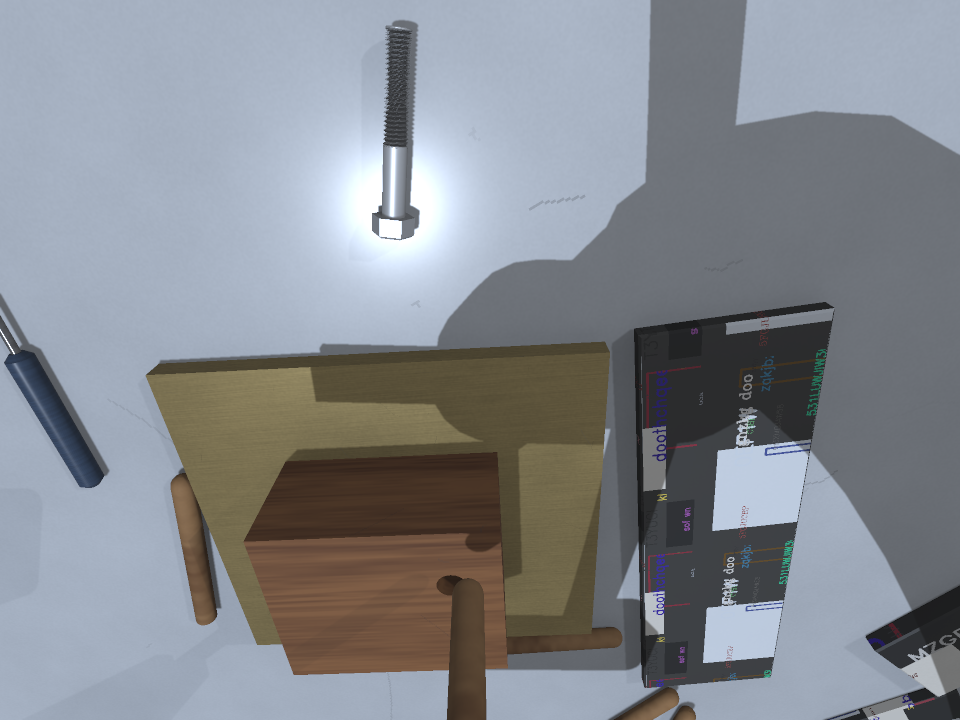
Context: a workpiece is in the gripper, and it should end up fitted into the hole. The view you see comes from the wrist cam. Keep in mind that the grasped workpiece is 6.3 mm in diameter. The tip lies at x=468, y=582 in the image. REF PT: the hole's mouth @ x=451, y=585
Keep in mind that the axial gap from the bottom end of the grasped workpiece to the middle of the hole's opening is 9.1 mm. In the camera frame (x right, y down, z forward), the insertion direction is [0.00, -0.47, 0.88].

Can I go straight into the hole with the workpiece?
No. Tilt the workpiece's back end 3.0 degrees away from the camera, pivoting on its tip. Move the workpiece 3.6 mm left and 12.4 mm away from the camera. Then guide it straight in.
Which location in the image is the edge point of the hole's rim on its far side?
x=451, y=595
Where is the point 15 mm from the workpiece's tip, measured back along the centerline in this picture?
x=467, y=650
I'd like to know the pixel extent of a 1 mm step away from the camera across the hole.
3.0
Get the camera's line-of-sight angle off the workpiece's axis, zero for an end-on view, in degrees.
48.0 degrees
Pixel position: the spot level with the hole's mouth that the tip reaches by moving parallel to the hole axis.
x=469, y=547
